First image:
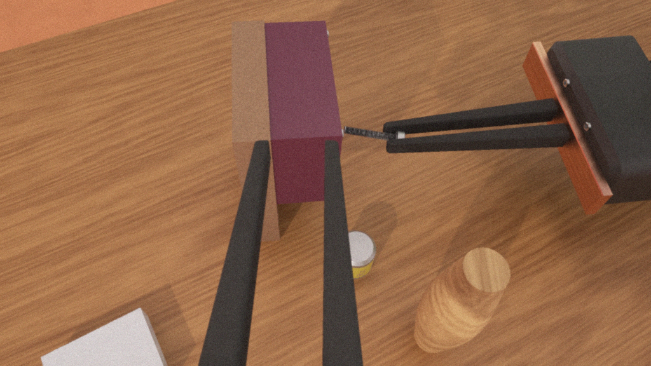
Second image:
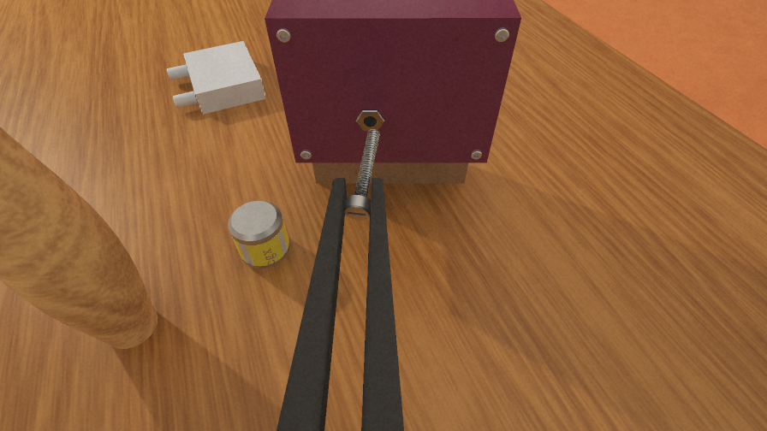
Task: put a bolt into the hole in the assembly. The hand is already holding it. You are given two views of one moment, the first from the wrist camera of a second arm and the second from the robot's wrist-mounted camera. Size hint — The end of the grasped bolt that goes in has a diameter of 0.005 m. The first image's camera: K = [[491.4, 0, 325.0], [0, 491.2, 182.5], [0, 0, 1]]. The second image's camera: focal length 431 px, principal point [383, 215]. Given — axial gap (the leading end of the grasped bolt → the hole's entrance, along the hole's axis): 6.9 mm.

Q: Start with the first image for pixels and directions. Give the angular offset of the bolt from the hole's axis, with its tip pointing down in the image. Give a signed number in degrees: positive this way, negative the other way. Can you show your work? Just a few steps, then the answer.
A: Tip at [344, 129]
30 mm back along its center line: [391, 137]
If it were straight, that would be at [392, 127]
The difference has a component of 10.4 px down in the image
At about 1.63 px/mm, that's 10.4 / 1.63 = 6.4 mm
Its rear end leans asin(6.4 / 30) = 12° that way, so its tip points up in the image
Final answer: -12
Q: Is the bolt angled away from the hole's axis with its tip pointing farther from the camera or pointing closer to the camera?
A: Closer
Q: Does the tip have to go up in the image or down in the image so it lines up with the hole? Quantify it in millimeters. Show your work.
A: Tip at [344, 129], hole at [333, 132]
Gap along the axis ≈ 6.9 mm
Pushed straight in, it lands at [332, 130]
Its miss has a component of 2.0 px up in the image
Scale that way ≈ 1.66 px/mm
Offset = 2.0 / 1.66 = 1.2 mm
Final answer: Down, 1.2 mm
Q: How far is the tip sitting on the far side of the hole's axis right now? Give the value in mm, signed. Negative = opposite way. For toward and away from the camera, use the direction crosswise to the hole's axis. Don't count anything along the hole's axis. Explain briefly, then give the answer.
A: The first image: tip at [344, 129], hole at [333, 132]
The second image: tip at [373, 132], hole at [370, 121]
Let g be the gap along the axis, d the offset away from the first image's camera, and s the offset downward in the first image
s ≈ -1.2 mm
In the first image it looks 6.7 mm out along the axis: 0.99 g - 0.11 d = 6.7
In the second image it looks 4.2 mm out along the axis: 0.61 g + 0.6 d + 0.52 s = 4.2
Solving: g = 6.9 mm, d = 1.0 mm
Final answer: 1.0
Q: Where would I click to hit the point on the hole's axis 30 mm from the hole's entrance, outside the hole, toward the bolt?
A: [381, 129]
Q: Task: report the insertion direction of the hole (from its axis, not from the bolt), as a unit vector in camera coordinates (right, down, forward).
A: [-0.99, 0.07, -0.09]
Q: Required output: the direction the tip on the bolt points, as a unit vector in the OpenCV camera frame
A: [-0.98, -0.14, -0.15]
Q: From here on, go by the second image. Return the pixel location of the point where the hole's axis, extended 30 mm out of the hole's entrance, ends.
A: [367, 173]
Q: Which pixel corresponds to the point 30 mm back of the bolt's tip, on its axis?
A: [360, 195]
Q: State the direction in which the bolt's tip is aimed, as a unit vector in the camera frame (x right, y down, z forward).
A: [0.15, -0.85, 0.51]
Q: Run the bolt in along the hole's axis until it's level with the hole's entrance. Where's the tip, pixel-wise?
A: [374, 122]
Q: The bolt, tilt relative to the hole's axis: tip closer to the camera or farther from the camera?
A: Closer
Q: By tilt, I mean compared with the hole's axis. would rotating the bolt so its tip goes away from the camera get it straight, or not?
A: yes
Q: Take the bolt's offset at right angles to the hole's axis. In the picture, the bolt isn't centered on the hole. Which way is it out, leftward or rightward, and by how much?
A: Rightward, 1.7 mm
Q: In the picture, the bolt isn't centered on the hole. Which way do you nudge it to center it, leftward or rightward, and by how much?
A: Leftward, 1.7 mm
